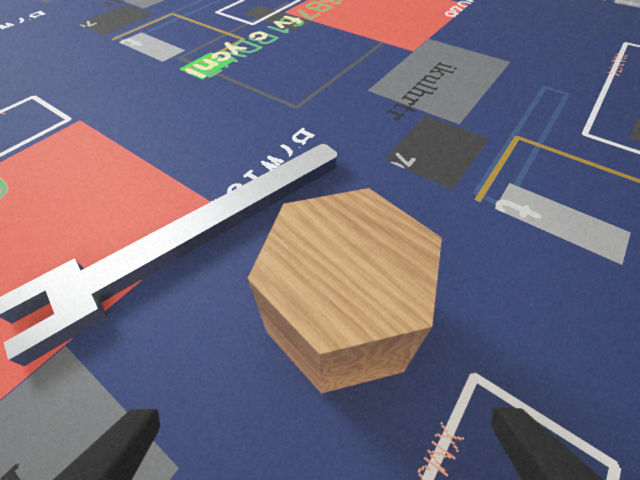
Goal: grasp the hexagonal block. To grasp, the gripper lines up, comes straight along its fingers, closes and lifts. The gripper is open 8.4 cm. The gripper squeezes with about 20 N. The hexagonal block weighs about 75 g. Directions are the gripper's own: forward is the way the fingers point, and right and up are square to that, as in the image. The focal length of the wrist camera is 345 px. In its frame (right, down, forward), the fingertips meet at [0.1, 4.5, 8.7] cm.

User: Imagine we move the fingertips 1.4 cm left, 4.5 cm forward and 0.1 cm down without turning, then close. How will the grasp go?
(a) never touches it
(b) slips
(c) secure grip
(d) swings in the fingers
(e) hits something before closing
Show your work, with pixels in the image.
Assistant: Open fingertips: [178, 334] and [398, 333]
Their height above the table: 1.1 cm
Way in: a finger hits the hexagonal block at [410, 351].
Answer: e
